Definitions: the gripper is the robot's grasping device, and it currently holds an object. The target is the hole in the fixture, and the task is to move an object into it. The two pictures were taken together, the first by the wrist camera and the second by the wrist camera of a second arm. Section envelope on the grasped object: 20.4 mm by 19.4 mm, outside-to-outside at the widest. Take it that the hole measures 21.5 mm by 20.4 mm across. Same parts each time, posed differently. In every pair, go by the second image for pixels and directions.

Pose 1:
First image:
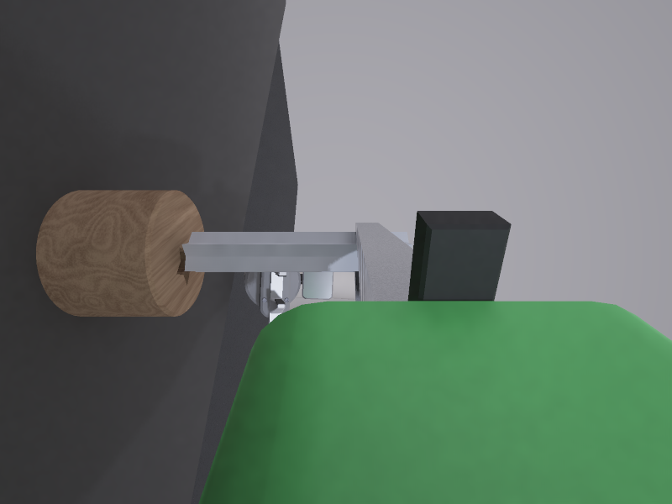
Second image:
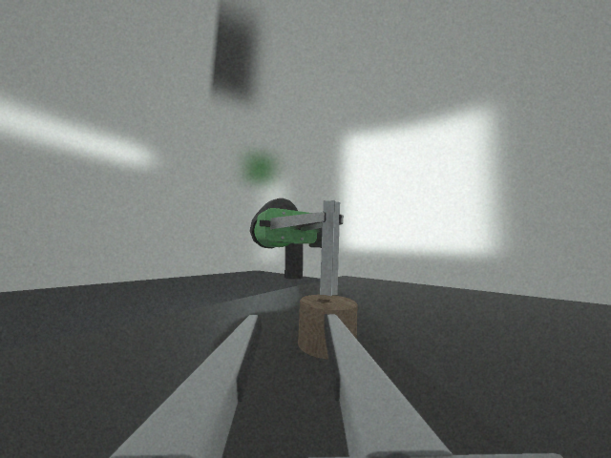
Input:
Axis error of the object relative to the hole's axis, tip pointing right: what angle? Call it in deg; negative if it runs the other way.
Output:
0

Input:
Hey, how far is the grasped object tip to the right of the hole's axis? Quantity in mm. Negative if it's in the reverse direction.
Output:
4

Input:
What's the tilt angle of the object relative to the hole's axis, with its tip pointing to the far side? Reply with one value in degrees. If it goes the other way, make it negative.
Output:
0
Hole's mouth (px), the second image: (323, 300)
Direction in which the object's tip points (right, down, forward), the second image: [-0.04, 0.99, -0.10]

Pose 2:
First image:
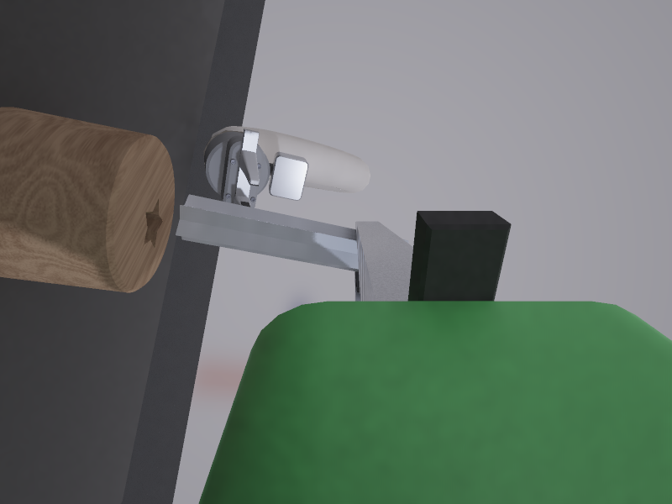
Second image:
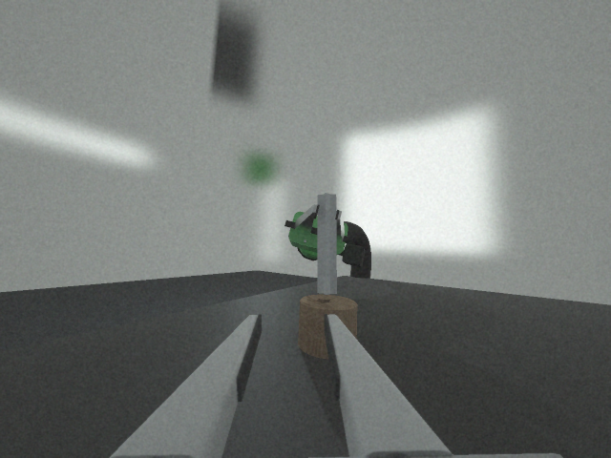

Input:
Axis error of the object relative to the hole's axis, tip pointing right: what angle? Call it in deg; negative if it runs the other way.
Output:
2

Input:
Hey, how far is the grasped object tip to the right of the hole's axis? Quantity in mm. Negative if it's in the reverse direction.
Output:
3

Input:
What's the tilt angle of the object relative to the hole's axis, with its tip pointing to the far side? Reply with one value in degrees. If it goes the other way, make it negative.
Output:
1
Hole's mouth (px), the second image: (323, 300)
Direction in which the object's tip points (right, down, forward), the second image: [-0.01, 1.00, -0.09]

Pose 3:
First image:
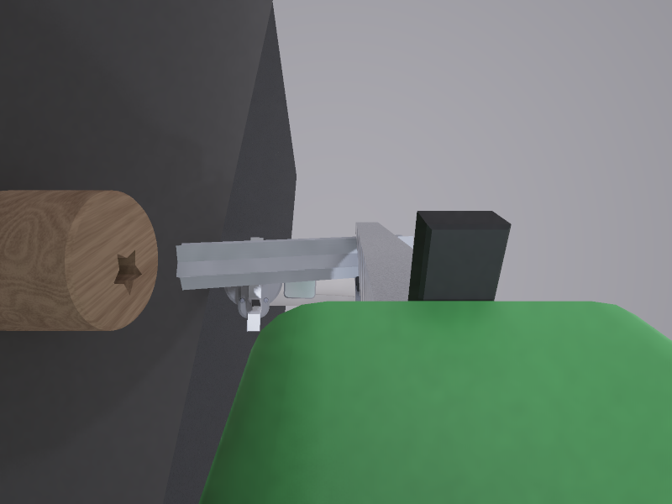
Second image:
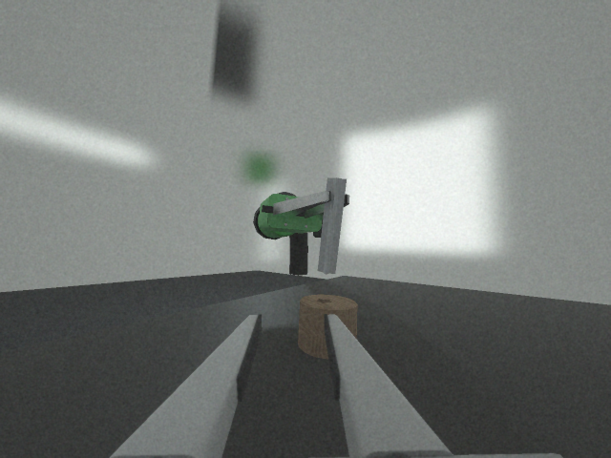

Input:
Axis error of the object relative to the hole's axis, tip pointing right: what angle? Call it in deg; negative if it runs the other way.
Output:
-4

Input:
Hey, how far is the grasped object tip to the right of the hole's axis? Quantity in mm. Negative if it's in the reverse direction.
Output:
2

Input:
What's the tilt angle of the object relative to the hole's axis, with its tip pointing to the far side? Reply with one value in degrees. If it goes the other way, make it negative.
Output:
14
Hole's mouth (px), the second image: (323, 300)
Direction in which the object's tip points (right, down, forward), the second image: [-0.09, 0.98, 0.16]

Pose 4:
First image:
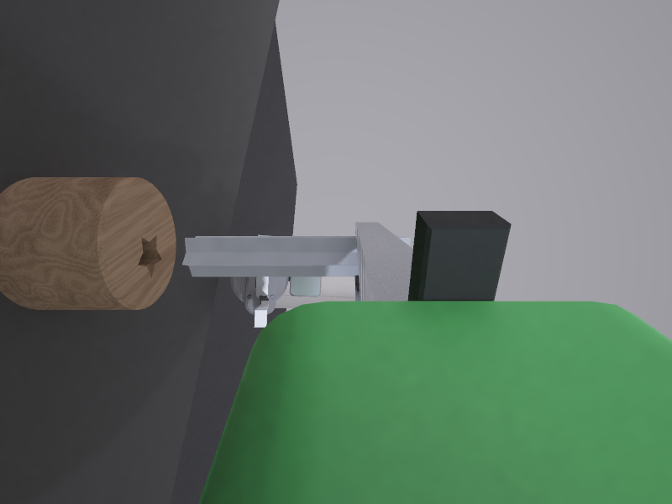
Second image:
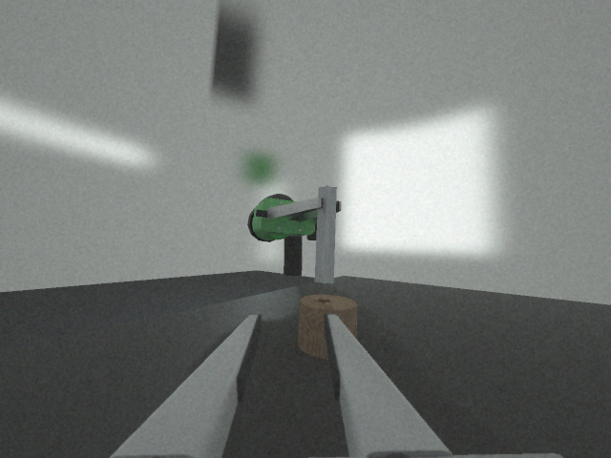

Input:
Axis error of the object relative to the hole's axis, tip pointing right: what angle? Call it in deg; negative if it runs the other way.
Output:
0

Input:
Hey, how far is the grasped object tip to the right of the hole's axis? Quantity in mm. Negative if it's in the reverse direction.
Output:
0

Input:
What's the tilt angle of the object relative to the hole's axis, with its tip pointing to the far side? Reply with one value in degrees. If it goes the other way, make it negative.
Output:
0
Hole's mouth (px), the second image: (323, 300)
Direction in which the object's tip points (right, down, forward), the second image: [-0.04, 0.99, -0.10]

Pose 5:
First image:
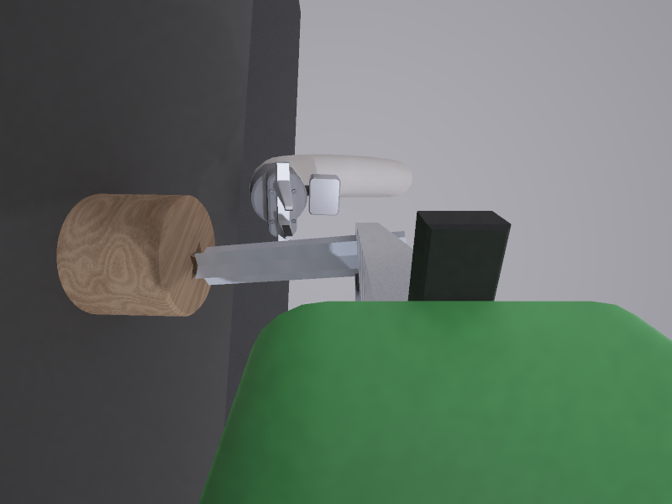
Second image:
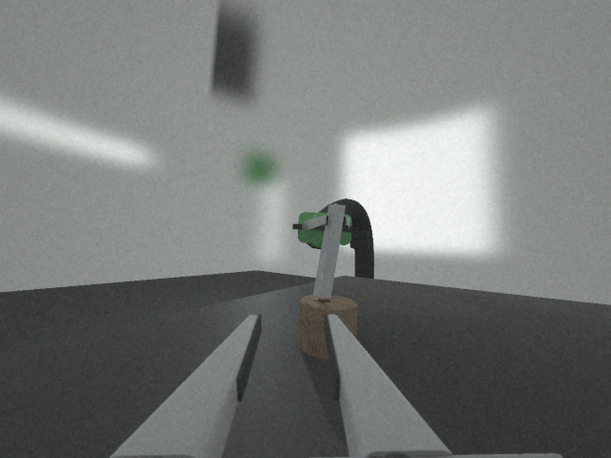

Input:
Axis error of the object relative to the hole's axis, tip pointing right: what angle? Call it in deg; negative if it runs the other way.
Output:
-8

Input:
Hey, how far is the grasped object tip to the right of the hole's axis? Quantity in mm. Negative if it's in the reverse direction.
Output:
-1

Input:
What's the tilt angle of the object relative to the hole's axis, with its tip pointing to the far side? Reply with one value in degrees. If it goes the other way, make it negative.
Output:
-7
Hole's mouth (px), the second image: (323, 300)
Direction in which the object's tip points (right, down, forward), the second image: [-0.19, 0.96, -0.20]

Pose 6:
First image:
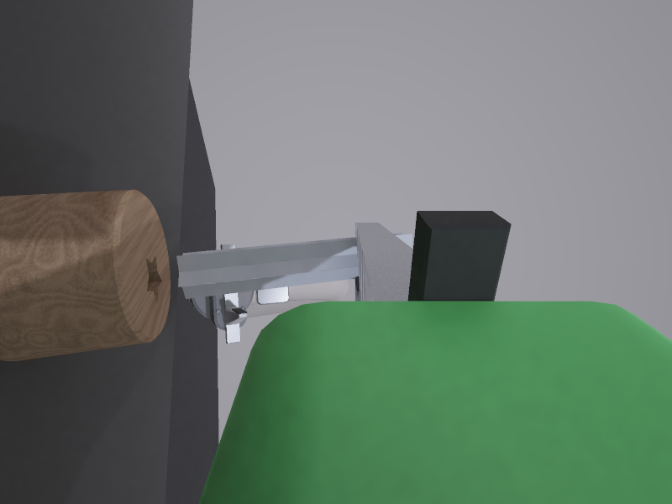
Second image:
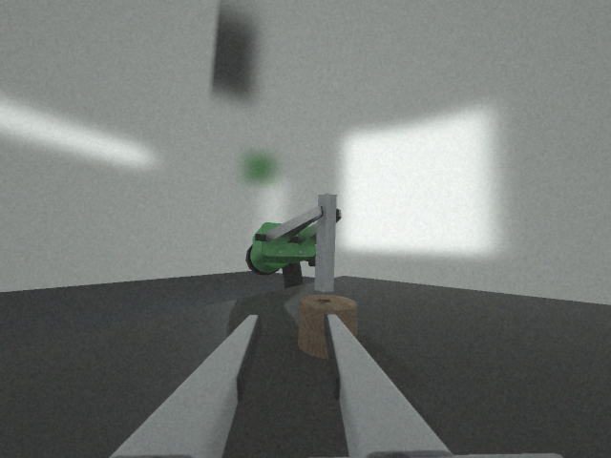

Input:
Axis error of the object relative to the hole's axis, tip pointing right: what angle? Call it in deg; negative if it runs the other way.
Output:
0

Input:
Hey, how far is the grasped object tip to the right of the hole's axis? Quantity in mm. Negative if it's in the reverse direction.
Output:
0

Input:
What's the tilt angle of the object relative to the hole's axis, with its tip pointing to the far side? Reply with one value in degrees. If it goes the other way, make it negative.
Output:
0
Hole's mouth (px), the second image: (323, 300)
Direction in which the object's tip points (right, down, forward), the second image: [-0.05, 0.99, -0.09]
